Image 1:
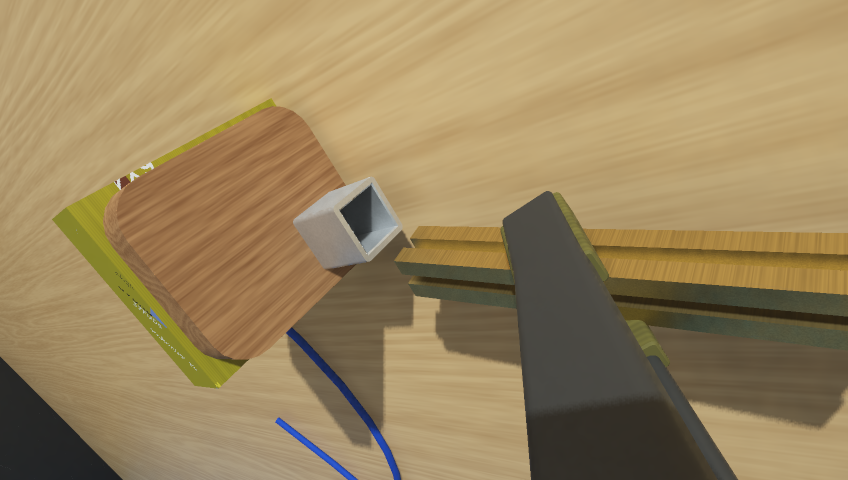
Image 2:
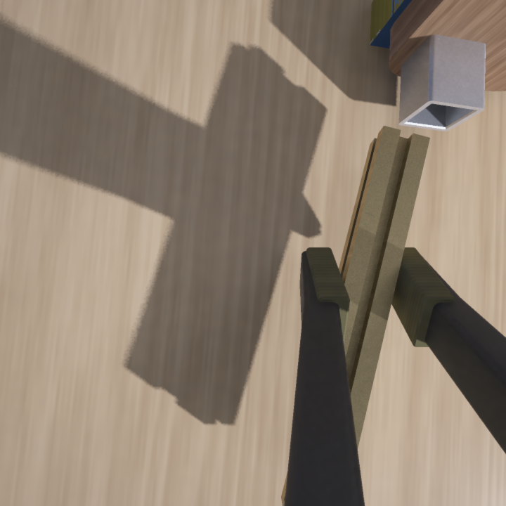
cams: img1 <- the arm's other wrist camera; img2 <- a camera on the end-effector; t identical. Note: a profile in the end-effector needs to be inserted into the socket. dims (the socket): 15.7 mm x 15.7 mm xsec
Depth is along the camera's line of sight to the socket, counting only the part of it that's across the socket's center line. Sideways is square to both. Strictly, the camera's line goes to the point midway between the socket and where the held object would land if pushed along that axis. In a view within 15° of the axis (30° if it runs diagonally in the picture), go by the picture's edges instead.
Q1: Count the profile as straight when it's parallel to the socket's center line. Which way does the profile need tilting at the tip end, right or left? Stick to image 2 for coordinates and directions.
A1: Left
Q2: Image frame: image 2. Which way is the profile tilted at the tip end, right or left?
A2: Right
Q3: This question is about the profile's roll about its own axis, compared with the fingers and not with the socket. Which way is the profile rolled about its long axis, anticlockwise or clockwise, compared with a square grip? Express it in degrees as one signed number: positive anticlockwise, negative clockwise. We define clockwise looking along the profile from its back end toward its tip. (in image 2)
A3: 0
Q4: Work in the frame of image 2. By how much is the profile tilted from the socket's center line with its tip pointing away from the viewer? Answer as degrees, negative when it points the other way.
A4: 7
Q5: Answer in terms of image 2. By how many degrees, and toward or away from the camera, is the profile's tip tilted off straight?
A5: 7 degrees, away from the camera.
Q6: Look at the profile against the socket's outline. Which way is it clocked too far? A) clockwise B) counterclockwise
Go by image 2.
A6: B
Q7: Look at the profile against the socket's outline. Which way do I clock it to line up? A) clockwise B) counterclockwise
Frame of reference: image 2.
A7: A
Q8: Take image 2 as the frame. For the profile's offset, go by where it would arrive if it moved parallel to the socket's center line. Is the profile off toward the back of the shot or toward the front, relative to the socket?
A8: Toward the front
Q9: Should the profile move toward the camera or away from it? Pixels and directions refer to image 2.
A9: away
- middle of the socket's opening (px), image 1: [370, 218]
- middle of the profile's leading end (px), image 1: [417, 260]
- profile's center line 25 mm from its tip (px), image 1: [488, 266]
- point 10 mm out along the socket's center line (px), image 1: [391, 212]
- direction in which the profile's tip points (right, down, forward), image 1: [-0.79, -0.03, 0.62]
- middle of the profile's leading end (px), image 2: [398, 141]
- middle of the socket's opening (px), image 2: [439, 117]
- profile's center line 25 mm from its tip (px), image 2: [381, 211]
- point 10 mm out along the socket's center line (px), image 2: [438, 145]
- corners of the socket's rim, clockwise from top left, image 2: [406, 123], [432, 104], [475, 110], [445, 128]
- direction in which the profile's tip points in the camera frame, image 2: [0.27, -0.96, 0.12]
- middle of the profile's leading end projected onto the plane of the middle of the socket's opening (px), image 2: [399, 107]
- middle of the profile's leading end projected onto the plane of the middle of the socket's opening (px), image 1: [391, 265]
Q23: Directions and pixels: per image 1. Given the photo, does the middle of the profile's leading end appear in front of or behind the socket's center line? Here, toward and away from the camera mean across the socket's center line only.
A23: behind
